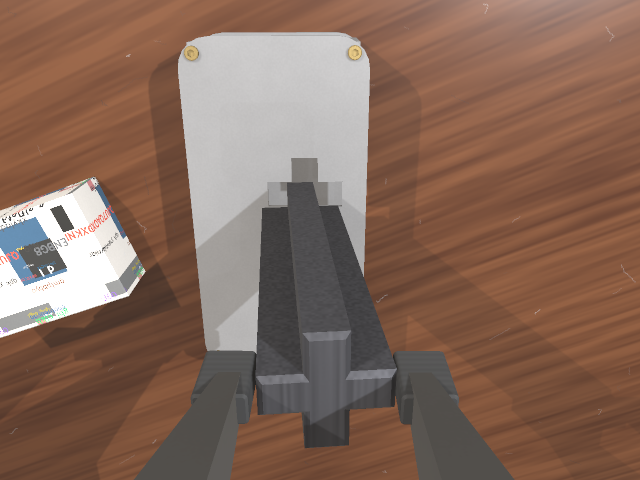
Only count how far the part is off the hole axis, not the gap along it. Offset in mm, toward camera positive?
-6.3 mm

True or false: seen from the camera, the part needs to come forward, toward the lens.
True

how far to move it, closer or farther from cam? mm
closer, 6.3 mm

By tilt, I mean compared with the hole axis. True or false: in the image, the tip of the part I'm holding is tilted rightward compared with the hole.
False

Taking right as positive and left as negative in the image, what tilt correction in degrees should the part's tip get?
5°

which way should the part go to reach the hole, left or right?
right

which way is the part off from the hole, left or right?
left

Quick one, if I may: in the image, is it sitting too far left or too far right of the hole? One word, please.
left
